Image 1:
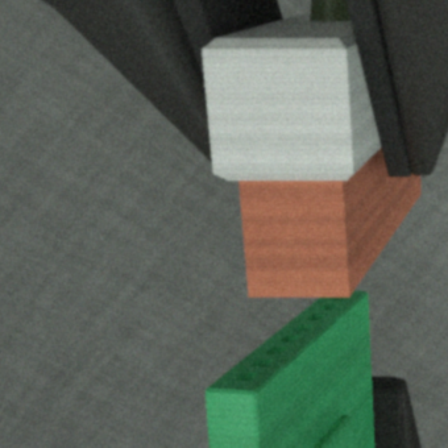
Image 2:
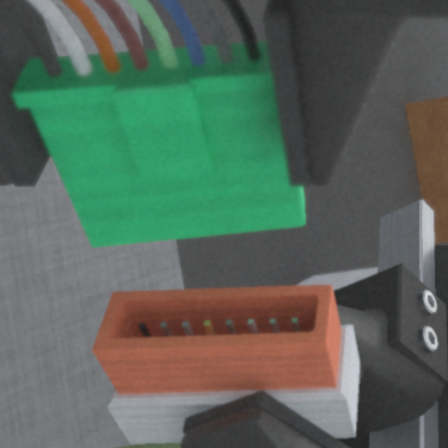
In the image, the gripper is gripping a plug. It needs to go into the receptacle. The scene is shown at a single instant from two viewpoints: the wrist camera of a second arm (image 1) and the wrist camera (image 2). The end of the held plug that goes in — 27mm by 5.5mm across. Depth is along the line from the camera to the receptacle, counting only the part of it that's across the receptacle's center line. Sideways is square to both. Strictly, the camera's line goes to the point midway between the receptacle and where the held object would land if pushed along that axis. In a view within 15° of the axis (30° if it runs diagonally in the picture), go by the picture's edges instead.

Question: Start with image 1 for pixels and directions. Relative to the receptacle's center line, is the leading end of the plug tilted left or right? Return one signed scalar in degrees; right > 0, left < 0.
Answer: 0.9

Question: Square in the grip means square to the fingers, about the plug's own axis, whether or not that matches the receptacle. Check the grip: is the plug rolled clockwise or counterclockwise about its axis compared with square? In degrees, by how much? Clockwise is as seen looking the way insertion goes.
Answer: counterclockwise, 7.8°

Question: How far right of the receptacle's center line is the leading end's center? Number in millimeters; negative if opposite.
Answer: -6.1

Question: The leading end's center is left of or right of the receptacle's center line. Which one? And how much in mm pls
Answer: left, 6.1 mm

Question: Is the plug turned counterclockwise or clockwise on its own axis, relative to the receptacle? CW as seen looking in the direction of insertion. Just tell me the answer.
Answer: counterclockwise

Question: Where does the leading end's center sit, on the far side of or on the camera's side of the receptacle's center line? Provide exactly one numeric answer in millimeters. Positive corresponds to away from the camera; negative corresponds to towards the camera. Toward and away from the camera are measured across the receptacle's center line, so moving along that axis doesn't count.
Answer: 2.7

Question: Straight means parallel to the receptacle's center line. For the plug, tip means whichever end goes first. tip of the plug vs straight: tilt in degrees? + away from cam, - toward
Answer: +2.8°

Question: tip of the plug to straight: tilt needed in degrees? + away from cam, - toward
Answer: -2.8°
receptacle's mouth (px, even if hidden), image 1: [349, 237]
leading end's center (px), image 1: [297, 333]
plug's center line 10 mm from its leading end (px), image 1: [301, 415]
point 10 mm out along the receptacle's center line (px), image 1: [354, 321]
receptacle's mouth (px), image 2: [215, 316]
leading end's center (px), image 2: [201, 222]
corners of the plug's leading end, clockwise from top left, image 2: [98, 217], [304, 196], [305, 227], [90, 249]
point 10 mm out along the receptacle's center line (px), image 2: [197, 270]
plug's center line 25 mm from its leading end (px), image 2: [158, 71]
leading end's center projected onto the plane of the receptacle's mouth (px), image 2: [221, 276]
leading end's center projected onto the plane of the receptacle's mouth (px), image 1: [290, 235]

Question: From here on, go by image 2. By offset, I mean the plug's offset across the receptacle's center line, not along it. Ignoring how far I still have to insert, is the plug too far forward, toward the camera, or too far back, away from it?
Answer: It's too far back.

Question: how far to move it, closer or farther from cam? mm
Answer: closer, 6.2 mm

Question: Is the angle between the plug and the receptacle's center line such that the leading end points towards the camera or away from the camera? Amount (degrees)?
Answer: away, 1.4°
